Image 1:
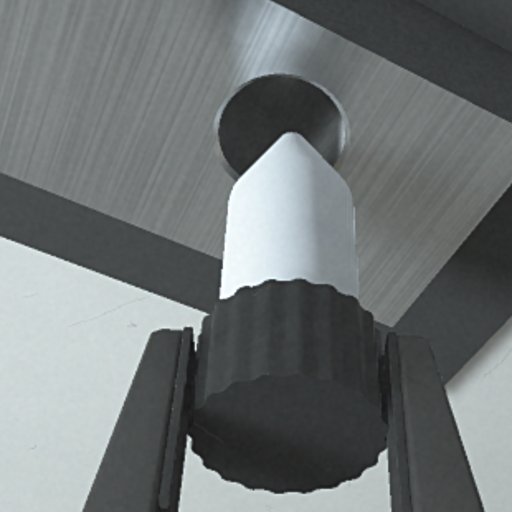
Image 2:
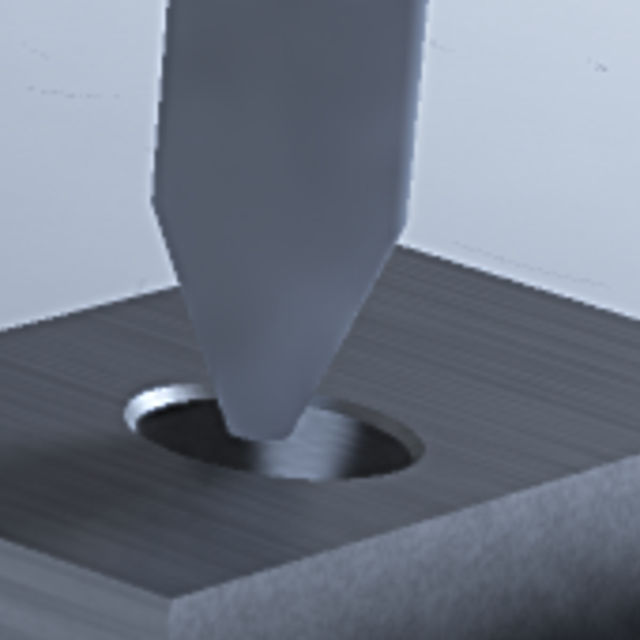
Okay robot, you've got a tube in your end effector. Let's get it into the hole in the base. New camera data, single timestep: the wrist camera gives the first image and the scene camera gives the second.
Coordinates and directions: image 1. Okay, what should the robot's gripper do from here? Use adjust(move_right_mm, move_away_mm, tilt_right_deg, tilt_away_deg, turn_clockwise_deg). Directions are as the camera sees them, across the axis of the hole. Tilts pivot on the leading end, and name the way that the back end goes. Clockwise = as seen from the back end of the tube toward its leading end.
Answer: adjust(-1.5, -0.7, -1, -2, 0)

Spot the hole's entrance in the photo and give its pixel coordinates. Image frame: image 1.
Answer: (281, 139)

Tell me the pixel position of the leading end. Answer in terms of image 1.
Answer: (291, 145)

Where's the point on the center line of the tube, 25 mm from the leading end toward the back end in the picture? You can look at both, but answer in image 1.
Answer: (290, 261)

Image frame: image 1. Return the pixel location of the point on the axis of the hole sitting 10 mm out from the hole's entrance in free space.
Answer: (279, 178)

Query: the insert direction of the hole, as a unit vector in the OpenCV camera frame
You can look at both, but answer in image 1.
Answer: [0.03, -0.73, 0.68]

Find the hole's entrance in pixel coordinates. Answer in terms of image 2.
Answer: (274, 430)

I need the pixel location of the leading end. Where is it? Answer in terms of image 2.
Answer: (259, 431)

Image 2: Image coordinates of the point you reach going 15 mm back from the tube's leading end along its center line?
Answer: (279, 208)

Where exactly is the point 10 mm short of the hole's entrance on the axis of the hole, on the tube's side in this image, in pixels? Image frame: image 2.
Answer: (294, 283)

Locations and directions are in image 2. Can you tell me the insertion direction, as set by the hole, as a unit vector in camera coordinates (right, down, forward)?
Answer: [-0.11, 0.92, 0.38]

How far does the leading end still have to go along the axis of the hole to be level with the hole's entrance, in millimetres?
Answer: 0.2 mm

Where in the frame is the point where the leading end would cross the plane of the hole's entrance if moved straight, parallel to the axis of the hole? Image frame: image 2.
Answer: (259, 434)

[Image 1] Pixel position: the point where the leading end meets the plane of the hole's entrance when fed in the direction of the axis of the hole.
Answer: (291, 144)
